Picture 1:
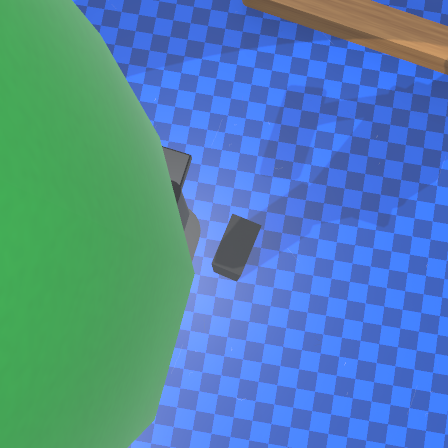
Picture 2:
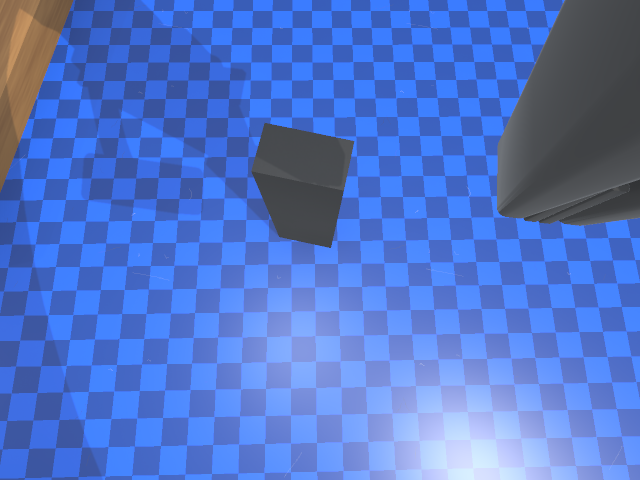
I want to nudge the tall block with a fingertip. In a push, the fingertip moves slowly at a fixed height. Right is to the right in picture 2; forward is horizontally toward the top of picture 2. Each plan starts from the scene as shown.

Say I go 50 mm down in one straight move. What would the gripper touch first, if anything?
Nothing

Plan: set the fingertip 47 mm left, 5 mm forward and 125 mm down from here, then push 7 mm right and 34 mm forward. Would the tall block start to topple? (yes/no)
yes
